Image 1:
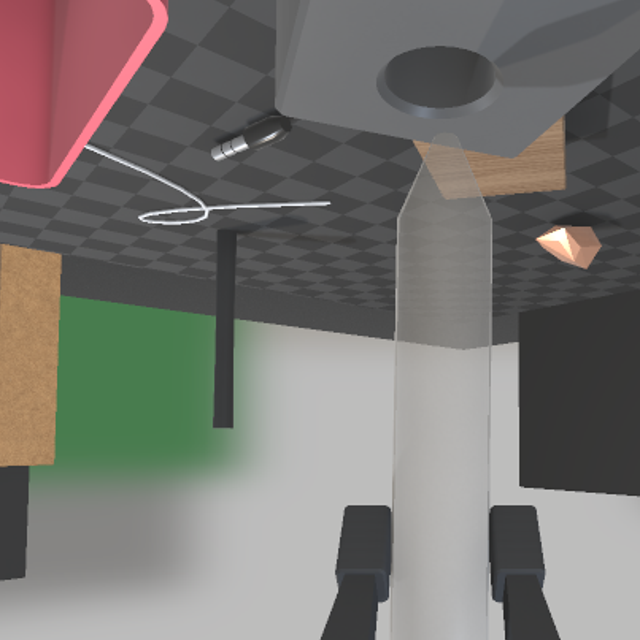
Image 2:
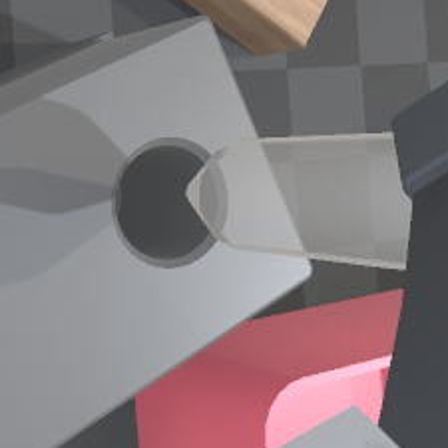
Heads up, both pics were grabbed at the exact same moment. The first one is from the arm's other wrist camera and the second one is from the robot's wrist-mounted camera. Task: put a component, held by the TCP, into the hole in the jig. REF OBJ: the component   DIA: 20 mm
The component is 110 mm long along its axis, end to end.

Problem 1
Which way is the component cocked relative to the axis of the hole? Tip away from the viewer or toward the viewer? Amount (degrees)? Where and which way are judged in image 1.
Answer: 0°

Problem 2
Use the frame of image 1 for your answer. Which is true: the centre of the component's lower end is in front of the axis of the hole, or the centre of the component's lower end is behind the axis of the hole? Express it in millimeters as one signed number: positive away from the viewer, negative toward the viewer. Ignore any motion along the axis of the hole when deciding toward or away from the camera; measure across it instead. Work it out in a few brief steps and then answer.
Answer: Image 1: tip at x=445, y=138, hole at x=439, y=86
Image 2: tip at x=197, y=192, hole at x=171, y=202
Let g be the gap along the axis, d the offset away from image 1's camera, and s the offset to the right in image 1
s ≈ 1.3 mm
In image 1 it looks 9.8 mm out along the axis: 0.86 g + 0.51 d = 9.8
In image 2 it looks -2.2 mm across the axis (down is positive): -0.78 d - 0.62 s = -2.2
Solving: g = 10.3 mm, d = 1.8 mm
=> 1.8

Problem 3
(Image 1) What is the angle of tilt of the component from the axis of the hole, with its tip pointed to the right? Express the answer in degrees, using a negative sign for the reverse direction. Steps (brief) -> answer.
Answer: Tip at x=445, y=138
50 mm back along its center line: x=442, y=373
If it were straight, that would be at x=446, y=373
The difference has a component of 3.5 px to the left
At about 4.83 px/mm, that's 3.5 / 4.83 = 0.7 mm
Its tail end leans asin(0.7 / 50) = 1° that way, so its tip points to the right
=> 1
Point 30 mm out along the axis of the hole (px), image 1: x=439, y=226
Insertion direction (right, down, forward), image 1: [0.00, -1.00, 0.06]
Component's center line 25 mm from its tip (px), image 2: x=268, y=195
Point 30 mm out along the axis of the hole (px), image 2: x=249, y=206
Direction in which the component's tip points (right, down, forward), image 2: [-0.55, 0.04, 0.83]
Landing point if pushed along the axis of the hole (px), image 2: x=173, y=191
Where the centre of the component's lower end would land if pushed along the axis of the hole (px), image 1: x=445, y=91

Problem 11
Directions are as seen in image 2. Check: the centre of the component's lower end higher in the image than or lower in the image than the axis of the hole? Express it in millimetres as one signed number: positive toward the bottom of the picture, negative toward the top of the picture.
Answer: -2.2

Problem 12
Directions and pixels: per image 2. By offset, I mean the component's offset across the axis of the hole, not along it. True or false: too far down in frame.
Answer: False
